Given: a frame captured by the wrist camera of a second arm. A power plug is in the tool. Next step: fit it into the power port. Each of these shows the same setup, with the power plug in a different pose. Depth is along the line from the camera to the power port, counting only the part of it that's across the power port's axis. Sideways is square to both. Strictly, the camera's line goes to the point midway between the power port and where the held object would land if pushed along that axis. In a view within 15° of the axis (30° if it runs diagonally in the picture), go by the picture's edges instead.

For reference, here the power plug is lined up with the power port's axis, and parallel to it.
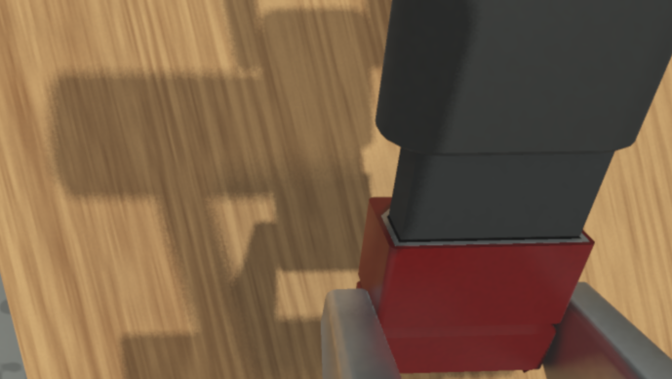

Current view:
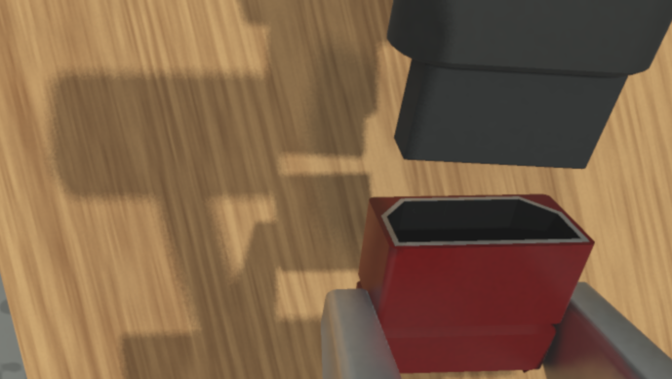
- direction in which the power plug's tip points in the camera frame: [-0.05, 0.78, 0.62]

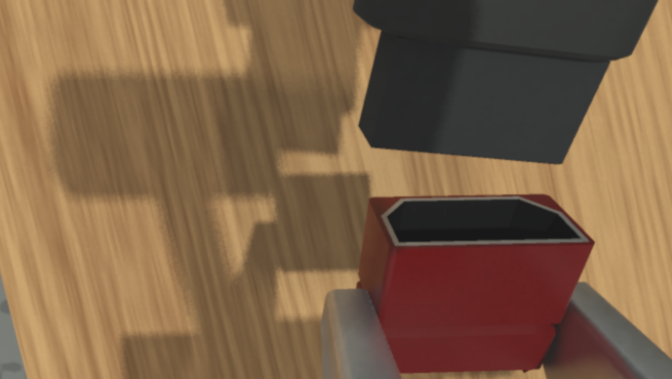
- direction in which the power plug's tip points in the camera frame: [-0.12, 0.80, 0.58]

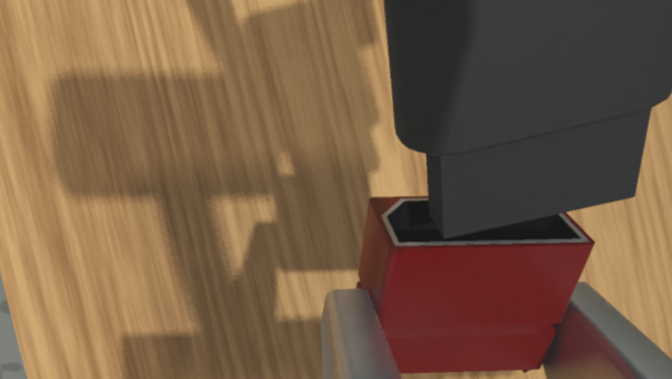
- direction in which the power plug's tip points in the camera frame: [0.23, 0.78, 0.58]

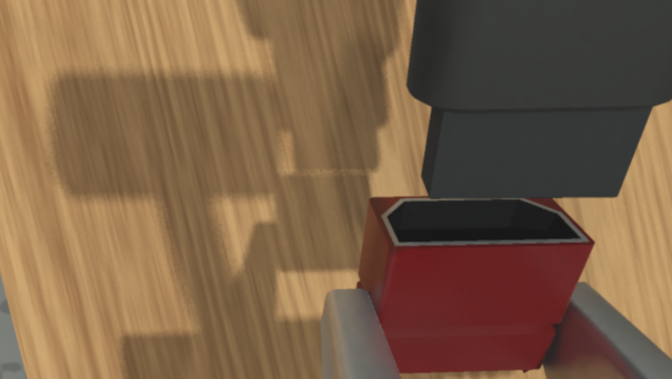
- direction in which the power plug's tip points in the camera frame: [0.05, 0.79, 0.61]

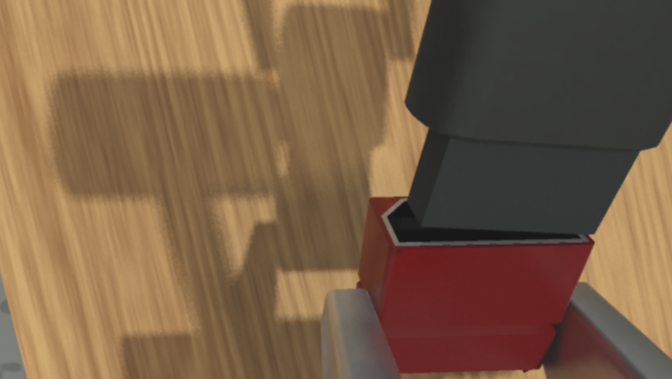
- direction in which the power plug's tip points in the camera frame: [-0.10, 0.79, 0.60]

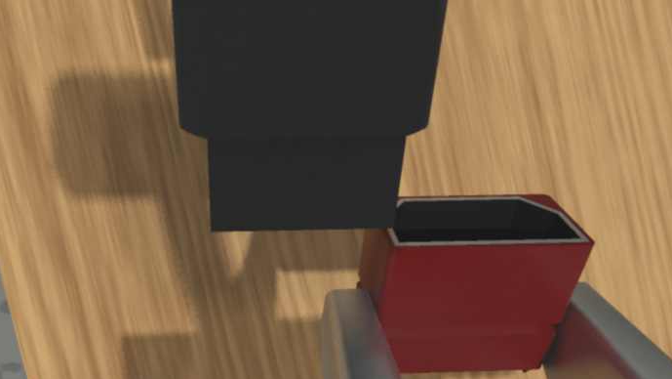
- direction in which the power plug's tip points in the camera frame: [0.00, 0.86, 0.51]

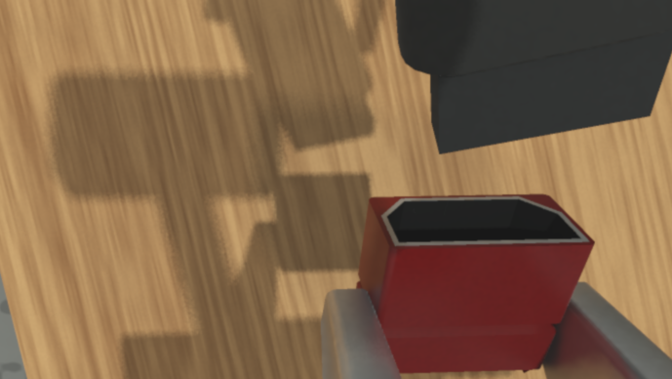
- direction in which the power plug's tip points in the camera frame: [0.27, 0.58, 0.77]
